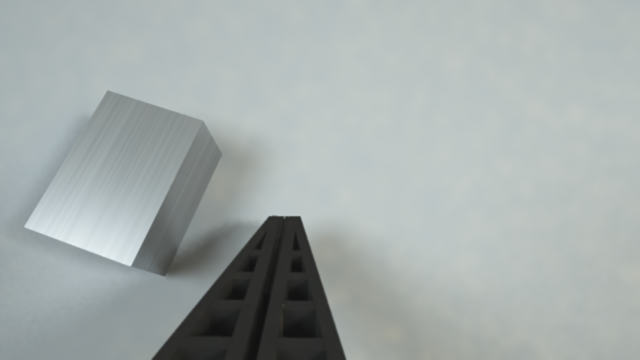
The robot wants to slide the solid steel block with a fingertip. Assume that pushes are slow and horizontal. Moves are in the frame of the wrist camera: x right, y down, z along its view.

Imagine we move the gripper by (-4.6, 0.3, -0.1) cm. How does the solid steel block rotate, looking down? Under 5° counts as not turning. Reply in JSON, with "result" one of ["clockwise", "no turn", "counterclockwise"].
{"result": "clockwise"}
